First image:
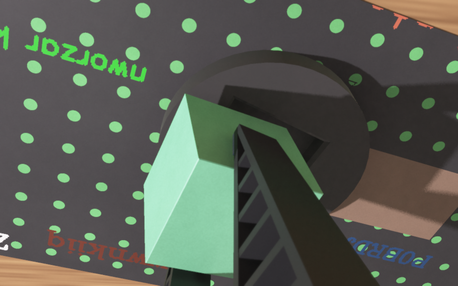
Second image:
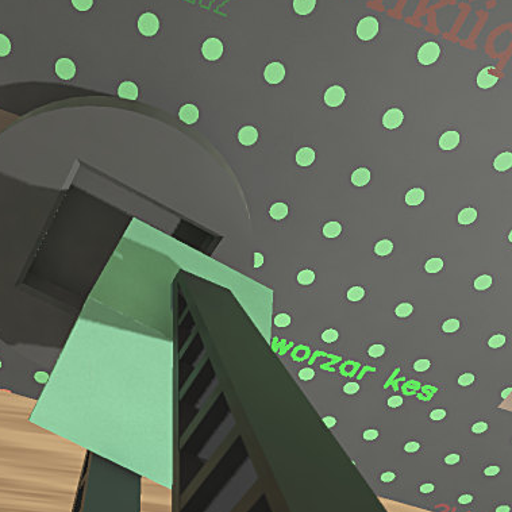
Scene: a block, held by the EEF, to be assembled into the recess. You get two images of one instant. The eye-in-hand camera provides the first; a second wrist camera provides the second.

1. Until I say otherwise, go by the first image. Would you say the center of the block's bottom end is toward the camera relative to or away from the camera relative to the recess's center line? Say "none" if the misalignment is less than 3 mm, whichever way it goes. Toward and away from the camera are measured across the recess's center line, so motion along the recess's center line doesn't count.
toward
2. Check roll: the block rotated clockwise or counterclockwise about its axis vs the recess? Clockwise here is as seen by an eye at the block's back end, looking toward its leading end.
counterclockwise
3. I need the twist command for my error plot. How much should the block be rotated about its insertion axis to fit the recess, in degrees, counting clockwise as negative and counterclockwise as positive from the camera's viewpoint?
-3°
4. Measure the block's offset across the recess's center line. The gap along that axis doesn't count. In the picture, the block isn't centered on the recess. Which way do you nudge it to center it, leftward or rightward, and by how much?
Rightward, 19.8 mm
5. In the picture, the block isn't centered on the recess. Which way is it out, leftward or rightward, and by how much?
Leftward, 19.8 mm
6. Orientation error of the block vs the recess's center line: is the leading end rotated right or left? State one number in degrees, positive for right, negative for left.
-9
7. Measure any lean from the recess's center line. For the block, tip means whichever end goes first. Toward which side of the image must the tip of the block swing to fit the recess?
Right
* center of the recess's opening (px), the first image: (254, 161)
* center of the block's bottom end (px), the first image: (214, 156)
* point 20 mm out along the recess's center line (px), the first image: (257, 185)
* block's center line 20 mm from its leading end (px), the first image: (221, 181)
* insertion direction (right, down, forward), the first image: [-0.03, -0.56, 0.83]
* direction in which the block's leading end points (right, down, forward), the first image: [-0.18, -0.54, 0.82]
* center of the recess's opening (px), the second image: (115, 262)
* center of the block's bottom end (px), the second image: (170, 310)
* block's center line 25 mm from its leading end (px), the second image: (156, 352)
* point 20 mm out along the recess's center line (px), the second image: (108, 290)
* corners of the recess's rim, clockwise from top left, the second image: (79, 166), (215, 238), (145, 344), (20, 285)
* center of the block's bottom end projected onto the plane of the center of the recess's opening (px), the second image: (171, 292)
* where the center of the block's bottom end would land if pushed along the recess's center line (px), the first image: (214, 142)
